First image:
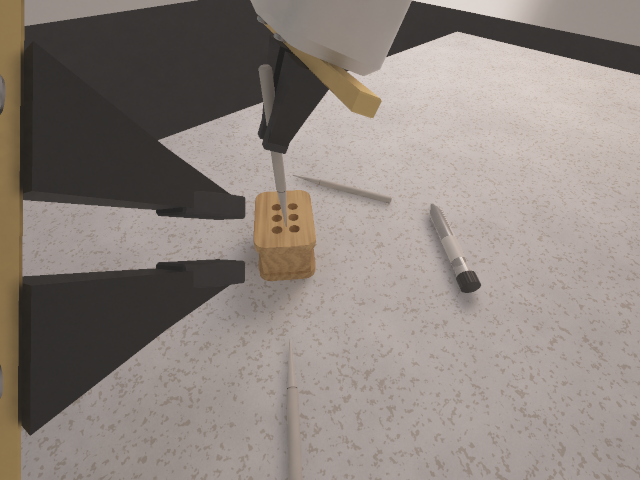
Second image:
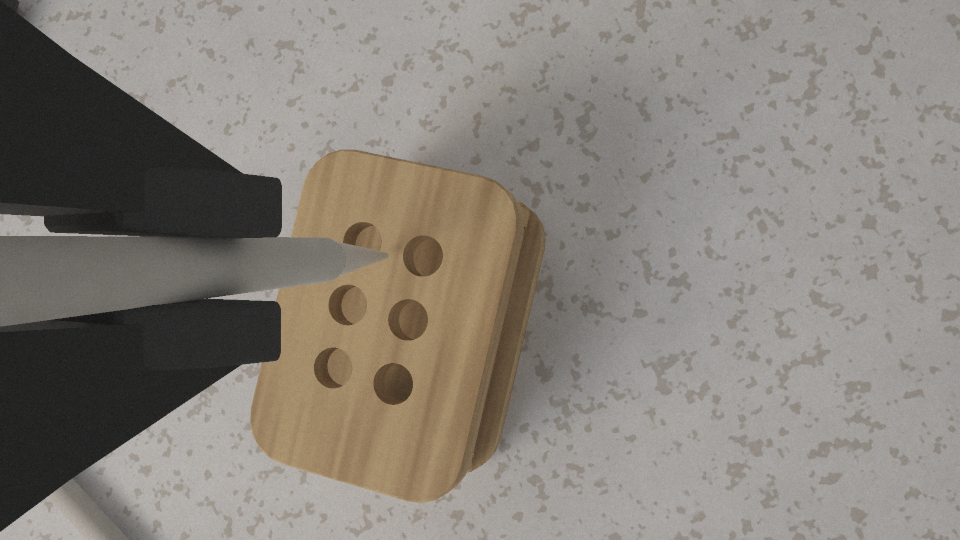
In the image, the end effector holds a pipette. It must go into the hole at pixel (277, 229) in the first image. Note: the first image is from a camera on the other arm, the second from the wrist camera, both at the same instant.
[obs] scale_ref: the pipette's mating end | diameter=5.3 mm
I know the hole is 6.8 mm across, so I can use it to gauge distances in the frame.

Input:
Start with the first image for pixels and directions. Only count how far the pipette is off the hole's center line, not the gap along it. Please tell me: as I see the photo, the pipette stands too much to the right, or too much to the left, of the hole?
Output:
Too much to the right
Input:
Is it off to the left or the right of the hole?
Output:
right
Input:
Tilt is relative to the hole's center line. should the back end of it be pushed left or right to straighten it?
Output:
right
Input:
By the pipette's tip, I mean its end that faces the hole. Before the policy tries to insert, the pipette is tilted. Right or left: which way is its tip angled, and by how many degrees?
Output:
Right, 2 degrees
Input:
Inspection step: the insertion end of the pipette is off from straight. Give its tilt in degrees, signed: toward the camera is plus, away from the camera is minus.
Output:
5°
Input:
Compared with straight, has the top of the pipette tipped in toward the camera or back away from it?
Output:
It has tipped 5 degrees back away from the camera.
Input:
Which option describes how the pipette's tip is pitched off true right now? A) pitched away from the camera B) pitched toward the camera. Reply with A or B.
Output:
B
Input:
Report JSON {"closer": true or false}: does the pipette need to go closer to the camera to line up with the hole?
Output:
{"closer": true}
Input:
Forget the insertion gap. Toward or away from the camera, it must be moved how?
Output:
Toward the camera
